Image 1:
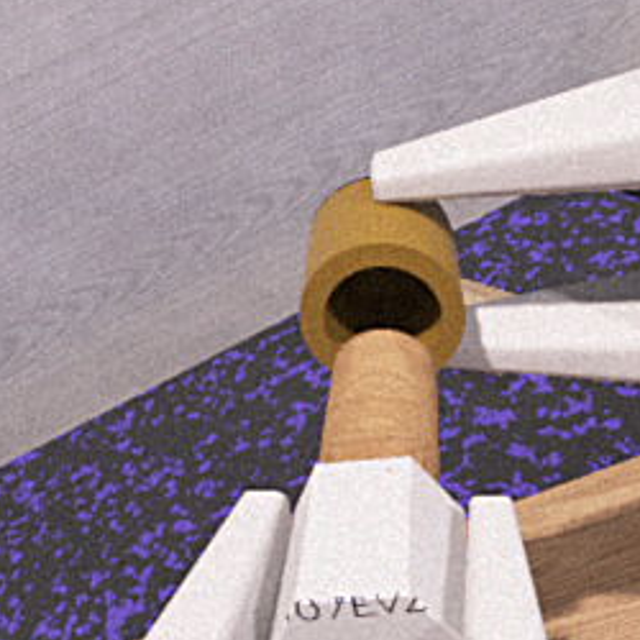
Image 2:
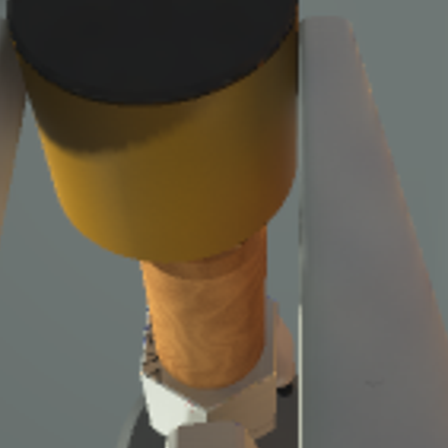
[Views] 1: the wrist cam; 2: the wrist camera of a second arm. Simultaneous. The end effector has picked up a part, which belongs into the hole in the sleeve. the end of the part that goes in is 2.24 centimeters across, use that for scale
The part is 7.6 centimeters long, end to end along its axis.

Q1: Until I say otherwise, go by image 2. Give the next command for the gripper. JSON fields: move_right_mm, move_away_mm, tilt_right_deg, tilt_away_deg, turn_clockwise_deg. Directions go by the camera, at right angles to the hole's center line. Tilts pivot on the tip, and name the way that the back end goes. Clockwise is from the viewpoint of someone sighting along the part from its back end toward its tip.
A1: {"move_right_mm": -2.6, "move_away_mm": 0.4, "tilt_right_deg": 1, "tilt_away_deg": -3, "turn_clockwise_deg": 0}
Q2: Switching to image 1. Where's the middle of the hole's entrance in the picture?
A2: (383,320)
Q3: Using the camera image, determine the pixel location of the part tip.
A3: (385,370)
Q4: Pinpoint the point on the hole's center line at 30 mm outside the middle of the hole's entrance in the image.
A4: (384,398)
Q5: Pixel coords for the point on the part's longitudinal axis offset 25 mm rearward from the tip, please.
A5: (380,442)
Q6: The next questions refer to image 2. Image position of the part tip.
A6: (200,215)
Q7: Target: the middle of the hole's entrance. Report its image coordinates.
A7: (176,157)
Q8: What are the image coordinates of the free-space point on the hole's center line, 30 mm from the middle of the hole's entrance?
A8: (190,259)
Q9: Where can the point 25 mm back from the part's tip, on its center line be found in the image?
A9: (206,286)
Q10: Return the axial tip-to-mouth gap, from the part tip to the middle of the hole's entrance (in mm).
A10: 16.2
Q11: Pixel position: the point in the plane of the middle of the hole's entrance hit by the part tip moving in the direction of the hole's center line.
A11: (193,156)
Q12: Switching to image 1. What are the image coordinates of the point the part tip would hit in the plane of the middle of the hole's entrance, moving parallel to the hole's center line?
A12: (384,330)
